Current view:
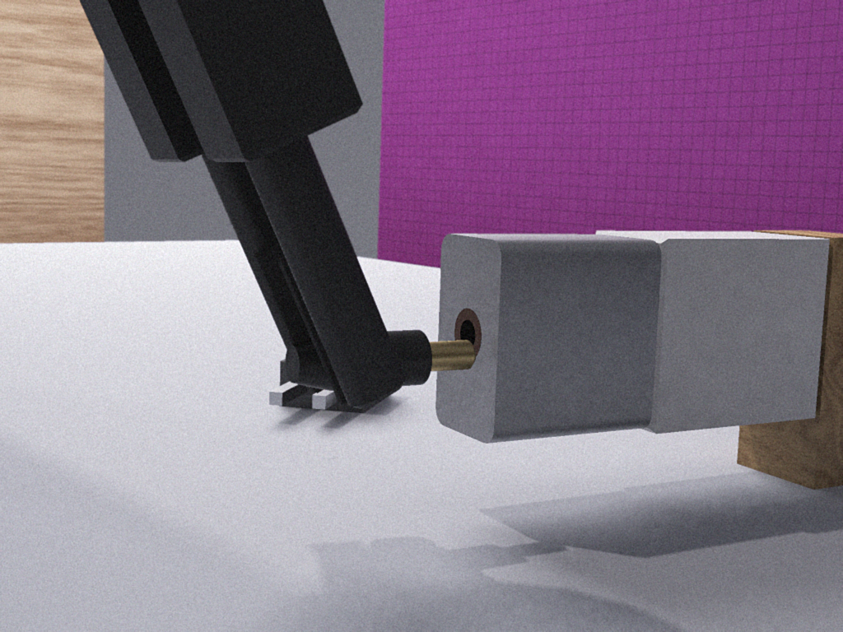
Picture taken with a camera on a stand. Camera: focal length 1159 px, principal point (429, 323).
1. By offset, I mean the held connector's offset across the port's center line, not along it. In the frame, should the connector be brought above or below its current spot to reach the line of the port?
Above
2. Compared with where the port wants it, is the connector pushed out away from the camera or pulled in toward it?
Pulled in
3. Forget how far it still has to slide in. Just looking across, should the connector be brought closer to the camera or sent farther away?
farther away
